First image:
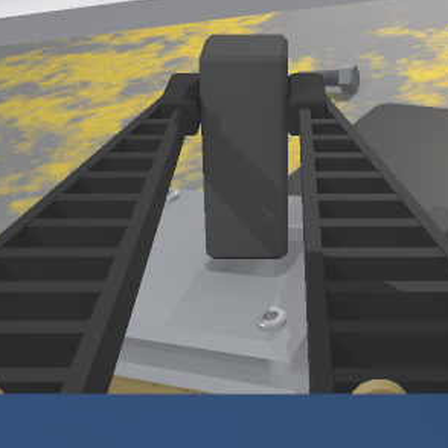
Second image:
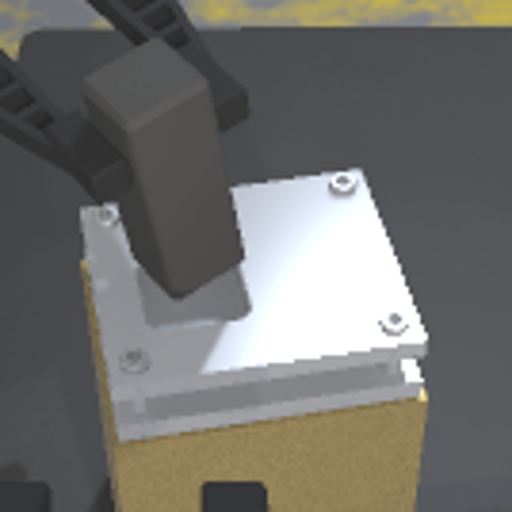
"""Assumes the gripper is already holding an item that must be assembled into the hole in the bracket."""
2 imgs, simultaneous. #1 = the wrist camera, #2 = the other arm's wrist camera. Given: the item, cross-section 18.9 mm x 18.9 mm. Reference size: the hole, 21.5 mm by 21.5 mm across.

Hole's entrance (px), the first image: (259, 247)
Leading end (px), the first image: (248, 240)
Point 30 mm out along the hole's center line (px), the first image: (236, 137)
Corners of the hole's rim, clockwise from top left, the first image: (240, 221), (315, 226), (282, 276), (201, 268)
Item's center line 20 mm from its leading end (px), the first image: (247, 164)
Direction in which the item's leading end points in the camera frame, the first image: [0.00, 0.94, 0.33]
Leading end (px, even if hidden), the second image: (189, 259)
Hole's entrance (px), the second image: (192, 289)
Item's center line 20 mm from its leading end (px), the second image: (171, 192)
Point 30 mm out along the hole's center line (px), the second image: (186, 176)
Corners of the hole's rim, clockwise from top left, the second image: (136, 263), (232, 249), (251, 316), (150, 330)
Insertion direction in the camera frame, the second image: [0.04, 0.63, 0.77]
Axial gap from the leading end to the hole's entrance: 5 mm
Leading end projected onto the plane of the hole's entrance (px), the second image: (190, 276)
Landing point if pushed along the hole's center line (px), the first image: (252, 256)
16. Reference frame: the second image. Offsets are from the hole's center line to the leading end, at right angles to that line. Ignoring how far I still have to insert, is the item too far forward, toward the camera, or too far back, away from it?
It's too far back.
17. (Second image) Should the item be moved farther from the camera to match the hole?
No
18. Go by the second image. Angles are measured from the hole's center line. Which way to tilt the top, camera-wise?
Away from the camera.
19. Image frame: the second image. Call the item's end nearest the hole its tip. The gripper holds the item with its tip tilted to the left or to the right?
The tip is tilted to the right.
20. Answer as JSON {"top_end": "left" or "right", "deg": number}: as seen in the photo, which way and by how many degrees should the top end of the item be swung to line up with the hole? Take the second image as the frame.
{"top_end": "right", "deg": 8.1}
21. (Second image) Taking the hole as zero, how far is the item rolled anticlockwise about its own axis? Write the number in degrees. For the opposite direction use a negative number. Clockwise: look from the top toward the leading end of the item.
23.2
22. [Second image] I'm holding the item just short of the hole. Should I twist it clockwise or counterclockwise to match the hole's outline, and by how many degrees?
Clockwise, 23.2 degrees.
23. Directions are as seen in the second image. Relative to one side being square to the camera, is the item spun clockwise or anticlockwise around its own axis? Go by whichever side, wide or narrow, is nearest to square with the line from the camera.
Anticlockwise
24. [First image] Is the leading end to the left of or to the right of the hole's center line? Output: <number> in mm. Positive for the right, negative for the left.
-2
